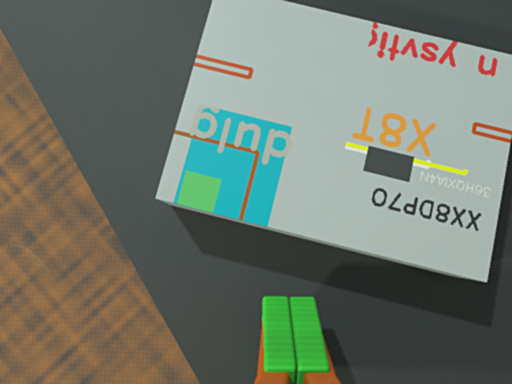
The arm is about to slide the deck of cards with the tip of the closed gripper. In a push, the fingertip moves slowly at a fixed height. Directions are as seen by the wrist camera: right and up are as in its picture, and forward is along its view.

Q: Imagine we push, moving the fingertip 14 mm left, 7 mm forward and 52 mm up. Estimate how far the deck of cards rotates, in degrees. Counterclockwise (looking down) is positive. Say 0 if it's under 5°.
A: -32
